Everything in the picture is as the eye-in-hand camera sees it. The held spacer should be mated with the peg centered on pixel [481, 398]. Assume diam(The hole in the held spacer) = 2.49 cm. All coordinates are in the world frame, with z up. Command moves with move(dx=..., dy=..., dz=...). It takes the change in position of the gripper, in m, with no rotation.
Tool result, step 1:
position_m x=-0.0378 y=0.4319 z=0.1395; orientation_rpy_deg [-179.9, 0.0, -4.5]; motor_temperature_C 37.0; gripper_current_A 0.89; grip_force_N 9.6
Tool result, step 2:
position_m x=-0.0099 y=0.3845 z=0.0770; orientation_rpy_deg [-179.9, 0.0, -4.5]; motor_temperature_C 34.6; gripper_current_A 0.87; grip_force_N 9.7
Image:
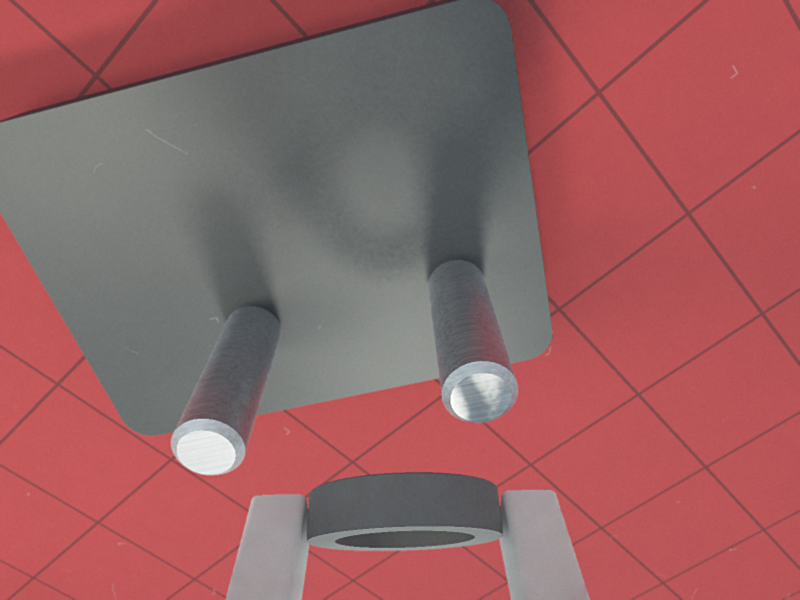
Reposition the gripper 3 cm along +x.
move(dx=0.0300, dy=0.0000, dz=0.0000)
